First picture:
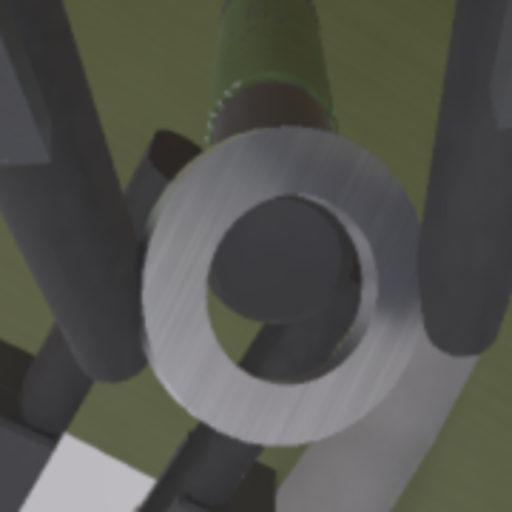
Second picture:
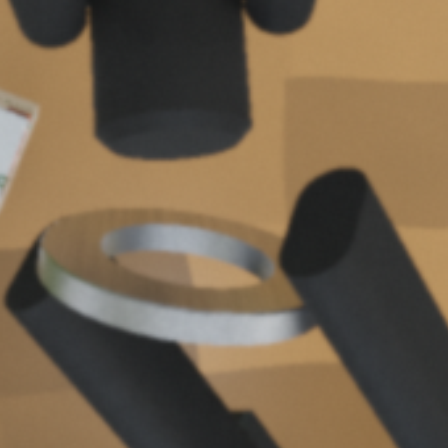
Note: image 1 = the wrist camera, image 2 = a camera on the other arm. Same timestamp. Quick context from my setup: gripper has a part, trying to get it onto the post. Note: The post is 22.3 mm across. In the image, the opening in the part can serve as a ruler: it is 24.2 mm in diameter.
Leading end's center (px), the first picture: (281,288)
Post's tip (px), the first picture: (277,260)
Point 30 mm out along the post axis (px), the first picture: (280,359)
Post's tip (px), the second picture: (174,145)
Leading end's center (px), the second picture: (188,253)
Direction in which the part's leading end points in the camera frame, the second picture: [0.15, -0.97, -0.20]
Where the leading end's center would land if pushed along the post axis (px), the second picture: (181,148)
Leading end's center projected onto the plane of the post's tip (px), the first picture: (279,244)
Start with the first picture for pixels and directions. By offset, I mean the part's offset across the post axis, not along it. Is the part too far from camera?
No
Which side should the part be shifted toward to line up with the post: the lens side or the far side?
the far side
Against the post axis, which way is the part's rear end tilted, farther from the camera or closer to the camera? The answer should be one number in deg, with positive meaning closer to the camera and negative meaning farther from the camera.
17
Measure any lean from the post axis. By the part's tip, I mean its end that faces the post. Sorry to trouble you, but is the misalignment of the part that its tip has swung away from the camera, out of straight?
Yes
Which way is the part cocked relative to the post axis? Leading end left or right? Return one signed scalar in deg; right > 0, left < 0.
-24
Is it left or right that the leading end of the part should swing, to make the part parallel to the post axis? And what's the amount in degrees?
24° right
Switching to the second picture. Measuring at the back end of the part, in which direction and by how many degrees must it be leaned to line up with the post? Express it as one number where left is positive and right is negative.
-12°
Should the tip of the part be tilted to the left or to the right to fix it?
The tip should be tilted to the left.
